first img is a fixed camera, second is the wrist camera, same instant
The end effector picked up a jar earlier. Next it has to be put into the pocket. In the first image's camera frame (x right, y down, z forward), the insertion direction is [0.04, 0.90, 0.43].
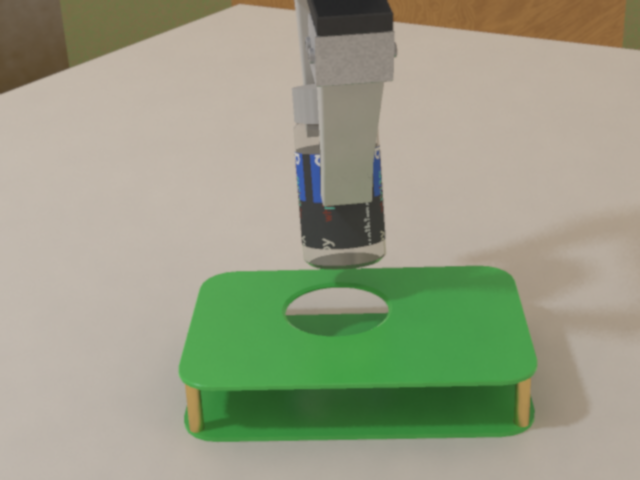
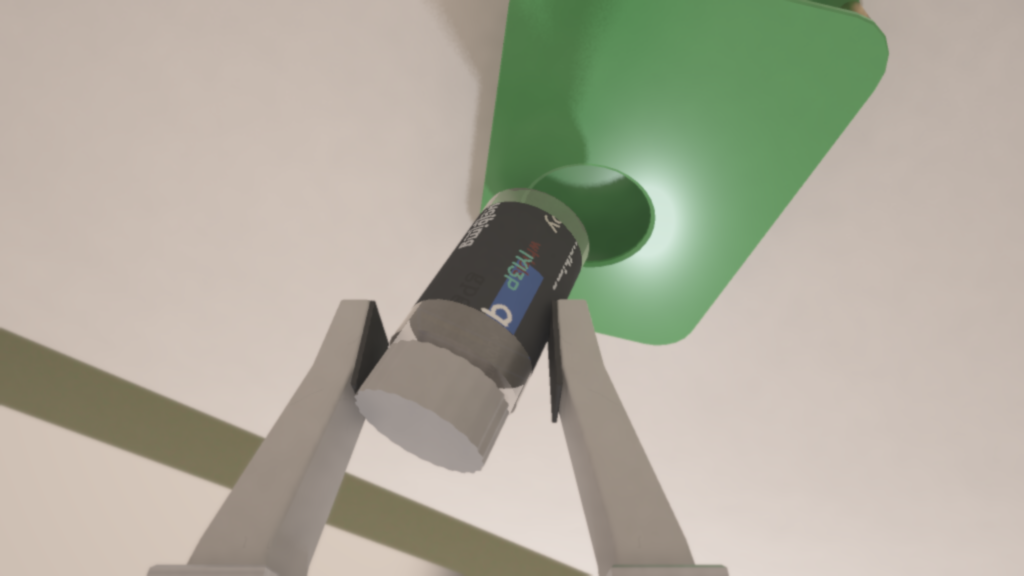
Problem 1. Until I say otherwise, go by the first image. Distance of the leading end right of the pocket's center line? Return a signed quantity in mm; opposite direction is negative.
3.6
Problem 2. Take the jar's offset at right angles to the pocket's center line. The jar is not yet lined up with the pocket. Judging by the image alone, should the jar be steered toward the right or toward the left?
Toward the left
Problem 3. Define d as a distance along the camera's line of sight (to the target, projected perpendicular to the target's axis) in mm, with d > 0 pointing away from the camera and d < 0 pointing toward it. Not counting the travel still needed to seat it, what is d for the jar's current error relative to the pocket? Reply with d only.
13.3
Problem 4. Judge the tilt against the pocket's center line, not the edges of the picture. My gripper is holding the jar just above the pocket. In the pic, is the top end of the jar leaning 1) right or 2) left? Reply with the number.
2
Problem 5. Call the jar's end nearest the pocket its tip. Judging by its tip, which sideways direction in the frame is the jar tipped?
Right
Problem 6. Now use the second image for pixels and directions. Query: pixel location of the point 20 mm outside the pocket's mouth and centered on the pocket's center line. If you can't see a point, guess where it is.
(579, 269)
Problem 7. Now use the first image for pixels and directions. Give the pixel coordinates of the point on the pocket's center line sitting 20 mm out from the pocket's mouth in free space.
(335, 258)
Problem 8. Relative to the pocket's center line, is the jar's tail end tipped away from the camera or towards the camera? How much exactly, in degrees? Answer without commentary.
14° away
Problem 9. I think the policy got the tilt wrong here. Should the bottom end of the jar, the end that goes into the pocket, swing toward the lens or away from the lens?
away
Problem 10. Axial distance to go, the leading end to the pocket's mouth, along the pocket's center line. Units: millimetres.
12.3 mm
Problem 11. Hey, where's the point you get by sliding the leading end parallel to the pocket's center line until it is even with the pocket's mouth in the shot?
(346, 290)
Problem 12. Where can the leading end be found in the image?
(345, 260)
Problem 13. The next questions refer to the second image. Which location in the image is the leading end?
(537, 230)
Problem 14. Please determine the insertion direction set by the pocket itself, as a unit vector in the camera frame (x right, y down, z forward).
[0.17, -0.75, 0.64]
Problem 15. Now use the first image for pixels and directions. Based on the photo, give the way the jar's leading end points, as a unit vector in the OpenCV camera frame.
[0.07, 0.97, 0.21]
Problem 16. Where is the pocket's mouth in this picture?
(336, 308)
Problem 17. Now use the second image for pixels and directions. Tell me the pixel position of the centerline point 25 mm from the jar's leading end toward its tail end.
(499, 294)
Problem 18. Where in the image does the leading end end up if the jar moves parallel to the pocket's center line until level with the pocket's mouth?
(543, 201)
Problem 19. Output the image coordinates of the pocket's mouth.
(585, 220)
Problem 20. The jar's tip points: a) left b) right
b
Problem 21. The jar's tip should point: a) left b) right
a
